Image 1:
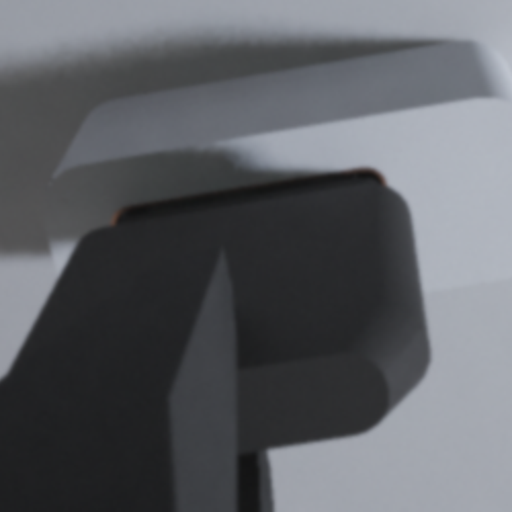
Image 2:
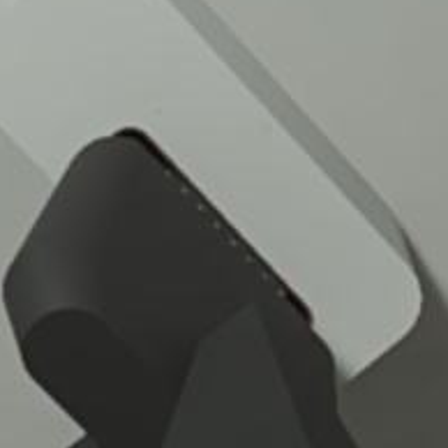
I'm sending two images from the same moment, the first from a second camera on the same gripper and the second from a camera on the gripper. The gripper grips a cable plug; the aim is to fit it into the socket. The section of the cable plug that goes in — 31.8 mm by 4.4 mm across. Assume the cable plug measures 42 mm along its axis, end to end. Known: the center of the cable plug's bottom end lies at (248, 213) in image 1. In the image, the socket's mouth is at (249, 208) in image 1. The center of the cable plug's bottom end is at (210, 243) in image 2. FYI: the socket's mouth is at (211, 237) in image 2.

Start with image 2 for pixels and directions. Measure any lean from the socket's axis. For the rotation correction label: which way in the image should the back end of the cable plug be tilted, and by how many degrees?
Right, 2°

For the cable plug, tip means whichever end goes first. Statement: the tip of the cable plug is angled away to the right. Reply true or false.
true

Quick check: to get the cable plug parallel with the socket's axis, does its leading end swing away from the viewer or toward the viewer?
away

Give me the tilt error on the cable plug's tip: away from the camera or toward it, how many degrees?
Toward the camera, 2°

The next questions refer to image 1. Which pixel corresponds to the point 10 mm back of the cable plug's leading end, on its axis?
(240, 250)

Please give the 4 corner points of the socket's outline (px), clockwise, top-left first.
(113, 211), (378, 167), (384, 204), (122, 247)

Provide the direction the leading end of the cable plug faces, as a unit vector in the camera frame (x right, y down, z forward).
[0.00, -0.23, 0.97]

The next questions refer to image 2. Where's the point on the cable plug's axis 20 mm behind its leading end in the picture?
(193, 325)

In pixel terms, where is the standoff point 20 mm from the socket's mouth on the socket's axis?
(204, 310)

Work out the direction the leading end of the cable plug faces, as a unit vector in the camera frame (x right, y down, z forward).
[0.00, -0.23, 0.97]

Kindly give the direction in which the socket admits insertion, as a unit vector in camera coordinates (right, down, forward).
[-0.05, -0.20, 0.98]

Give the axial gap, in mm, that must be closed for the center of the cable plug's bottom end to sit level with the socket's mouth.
1.6 mm

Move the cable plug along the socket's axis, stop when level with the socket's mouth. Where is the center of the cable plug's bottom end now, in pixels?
(210, 237)

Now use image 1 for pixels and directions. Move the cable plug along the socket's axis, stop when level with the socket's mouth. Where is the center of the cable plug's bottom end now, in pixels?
(249, 207)
